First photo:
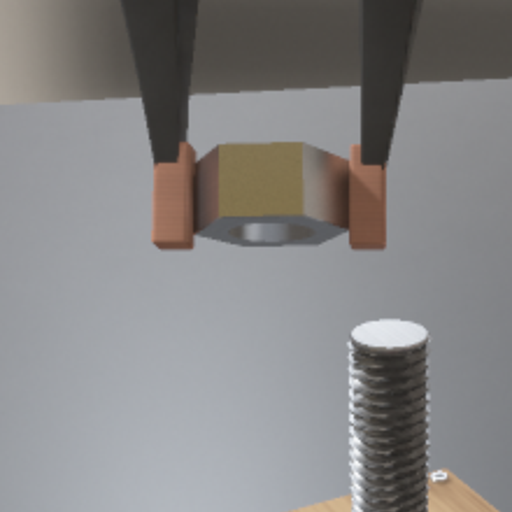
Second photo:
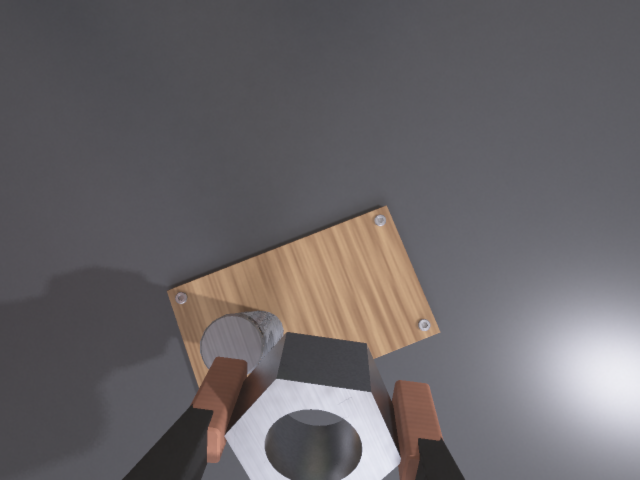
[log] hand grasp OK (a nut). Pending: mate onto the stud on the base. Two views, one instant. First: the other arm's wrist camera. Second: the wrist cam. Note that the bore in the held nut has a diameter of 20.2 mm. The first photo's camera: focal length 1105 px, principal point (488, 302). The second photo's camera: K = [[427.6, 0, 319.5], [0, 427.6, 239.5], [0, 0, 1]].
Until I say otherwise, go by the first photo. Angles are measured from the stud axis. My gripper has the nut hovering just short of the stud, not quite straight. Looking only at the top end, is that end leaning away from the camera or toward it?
Away from the camera.
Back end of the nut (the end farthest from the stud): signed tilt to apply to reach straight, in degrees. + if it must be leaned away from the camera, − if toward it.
-28°
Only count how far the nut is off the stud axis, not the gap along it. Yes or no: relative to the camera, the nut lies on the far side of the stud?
Yes
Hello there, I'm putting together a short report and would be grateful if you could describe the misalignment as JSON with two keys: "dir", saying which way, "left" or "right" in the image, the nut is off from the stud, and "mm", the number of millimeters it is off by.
{"dir": "left", "mm": 27.1}
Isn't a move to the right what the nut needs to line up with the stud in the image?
Yes
